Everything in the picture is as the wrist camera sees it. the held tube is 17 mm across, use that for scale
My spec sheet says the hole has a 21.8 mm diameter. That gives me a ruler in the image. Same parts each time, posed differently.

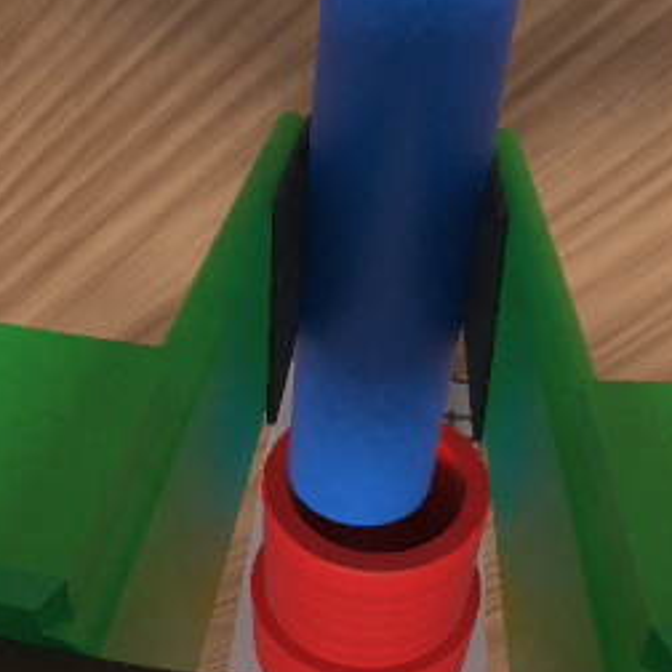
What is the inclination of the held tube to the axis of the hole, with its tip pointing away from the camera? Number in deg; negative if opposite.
-3
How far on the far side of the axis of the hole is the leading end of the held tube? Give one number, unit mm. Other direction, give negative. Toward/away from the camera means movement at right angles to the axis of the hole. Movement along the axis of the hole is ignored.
-1
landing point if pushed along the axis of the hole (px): (358, 487)

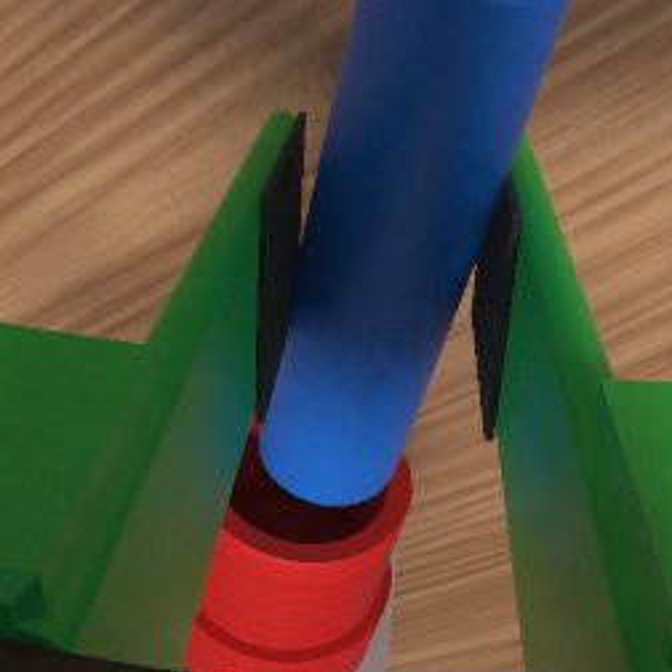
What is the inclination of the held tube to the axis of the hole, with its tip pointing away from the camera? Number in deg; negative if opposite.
2
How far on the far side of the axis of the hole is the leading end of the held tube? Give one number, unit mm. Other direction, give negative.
1
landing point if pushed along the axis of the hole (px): (322, 471)

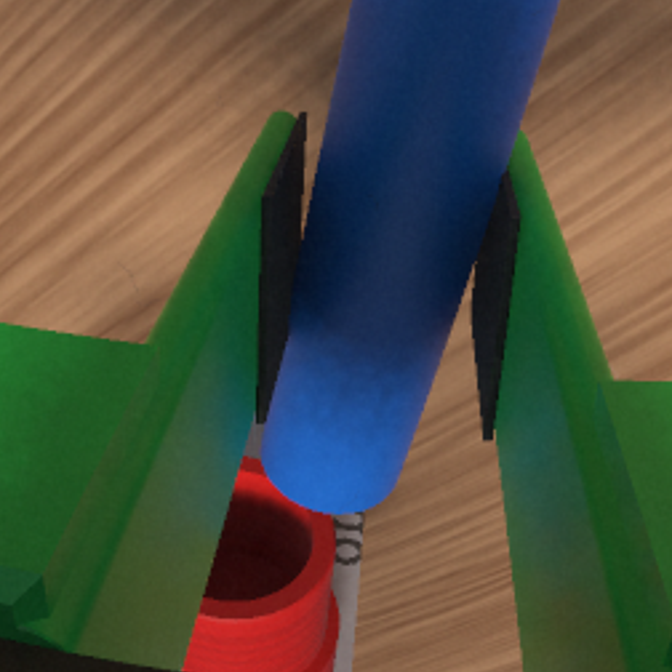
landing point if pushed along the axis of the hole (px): (322, 541)

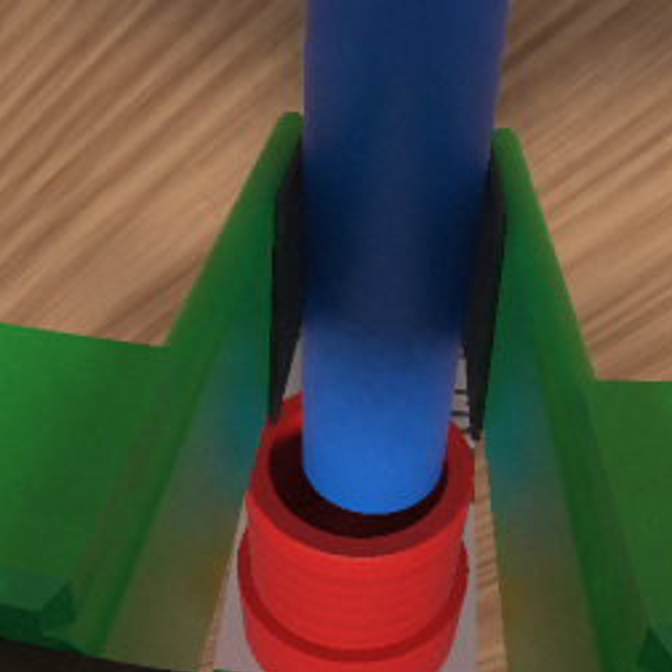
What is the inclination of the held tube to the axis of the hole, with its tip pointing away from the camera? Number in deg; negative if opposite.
0
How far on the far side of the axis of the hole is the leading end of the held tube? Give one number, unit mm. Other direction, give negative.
1
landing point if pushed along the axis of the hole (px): (372, 457)

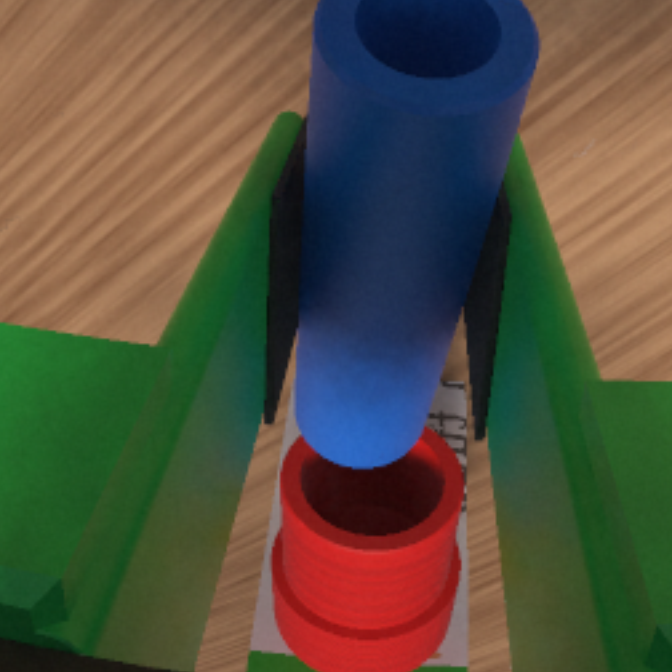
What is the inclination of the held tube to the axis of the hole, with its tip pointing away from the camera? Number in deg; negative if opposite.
17
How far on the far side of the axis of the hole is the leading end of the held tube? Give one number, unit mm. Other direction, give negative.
-8
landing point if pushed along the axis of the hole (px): (354, 518)

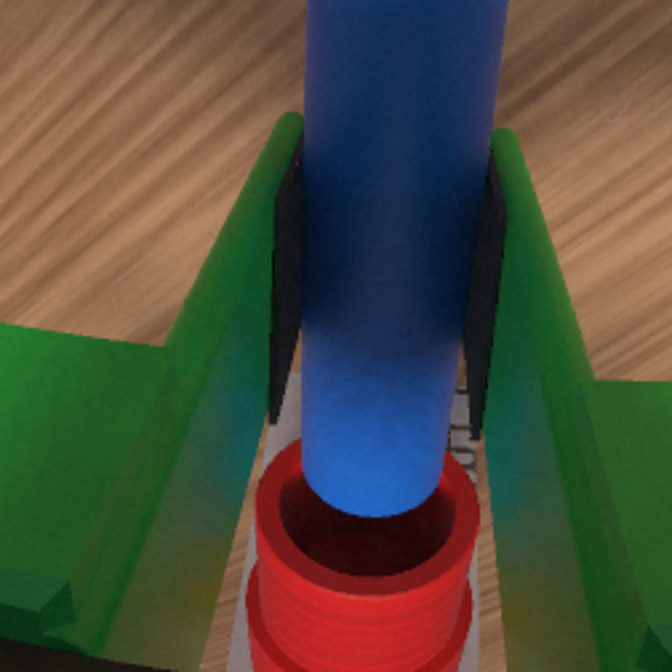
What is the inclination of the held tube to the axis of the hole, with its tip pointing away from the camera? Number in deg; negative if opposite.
0
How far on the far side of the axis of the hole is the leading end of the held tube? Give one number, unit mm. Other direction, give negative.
2
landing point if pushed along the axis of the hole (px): (369, 490)

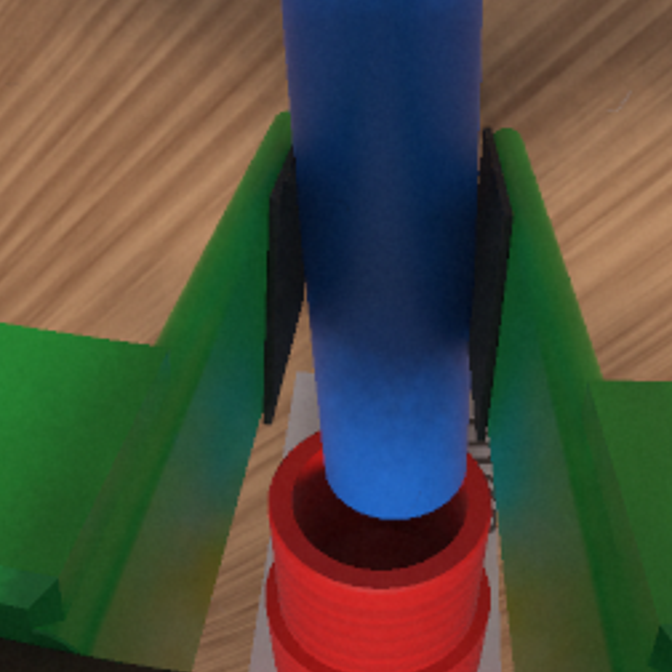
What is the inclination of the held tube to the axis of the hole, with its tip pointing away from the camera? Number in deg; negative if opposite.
0
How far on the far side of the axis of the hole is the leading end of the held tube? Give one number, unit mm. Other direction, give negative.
1
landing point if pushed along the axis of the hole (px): (394, 494)

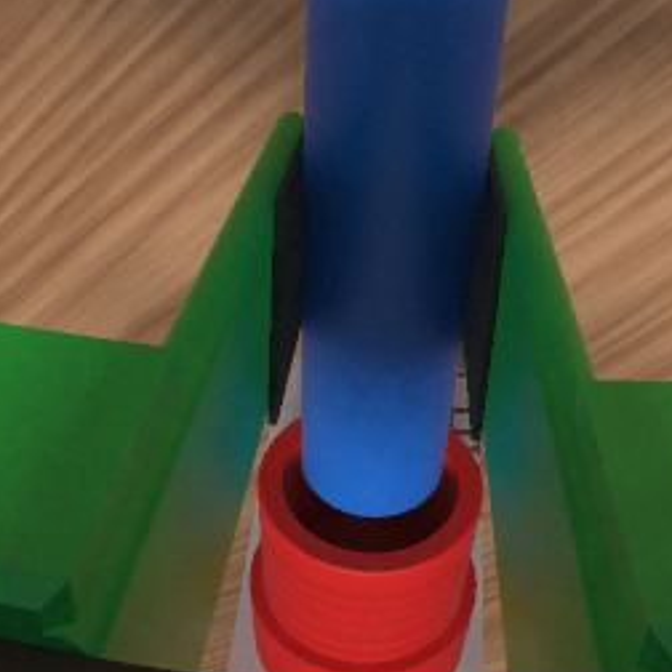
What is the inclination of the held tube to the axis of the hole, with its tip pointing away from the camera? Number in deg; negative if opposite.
0
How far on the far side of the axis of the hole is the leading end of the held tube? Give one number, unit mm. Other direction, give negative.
0
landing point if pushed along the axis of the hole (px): (370, 480)
